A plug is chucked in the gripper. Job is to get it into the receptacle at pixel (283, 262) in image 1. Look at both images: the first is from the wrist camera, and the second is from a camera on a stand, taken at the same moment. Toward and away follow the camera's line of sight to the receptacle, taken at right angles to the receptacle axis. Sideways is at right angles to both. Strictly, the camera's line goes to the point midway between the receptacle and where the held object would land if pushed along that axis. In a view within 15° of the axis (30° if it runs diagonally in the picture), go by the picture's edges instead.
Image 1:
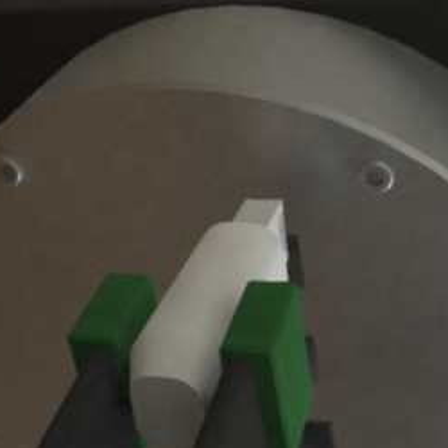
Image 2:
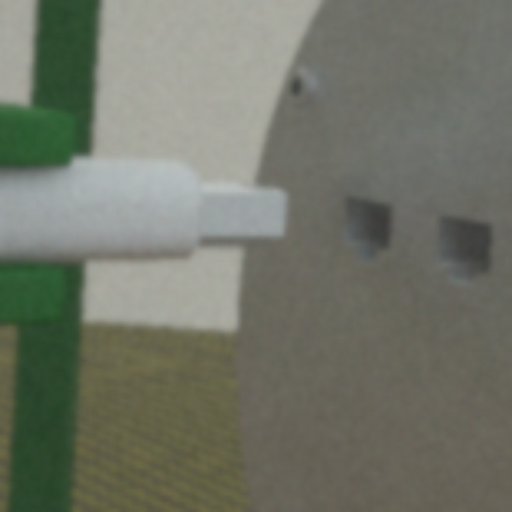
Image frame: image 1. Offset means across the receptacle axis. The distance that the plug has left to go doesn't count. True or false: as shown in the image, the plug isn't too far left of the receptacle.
False
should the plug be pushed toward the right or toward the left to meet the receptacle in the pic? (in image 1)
toward the right
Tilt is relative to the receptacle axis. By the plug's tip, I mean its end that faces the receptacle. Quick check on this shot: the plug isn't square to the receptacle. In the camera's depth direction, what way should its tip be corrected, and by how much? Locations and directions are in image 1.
Toward the camera, 4°
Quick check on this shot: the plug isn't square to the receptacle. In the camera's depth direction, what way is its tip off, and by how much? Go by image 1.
Away from the camera, 4°
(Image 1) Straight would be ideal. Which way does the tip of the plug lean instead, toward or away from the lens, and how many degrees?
Away from the lens, 4°
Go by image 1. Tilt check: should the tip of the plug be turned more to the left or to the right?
left
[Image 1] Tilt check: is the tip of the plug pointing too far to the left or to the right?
right
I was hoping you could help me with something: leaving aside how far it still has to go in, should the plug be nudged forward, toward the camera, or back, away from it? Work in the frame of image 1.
back
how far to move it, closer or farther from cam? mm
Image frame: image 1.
farther, 12 mm
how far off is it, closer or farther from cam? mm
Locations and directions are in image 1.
closer, 12 mm
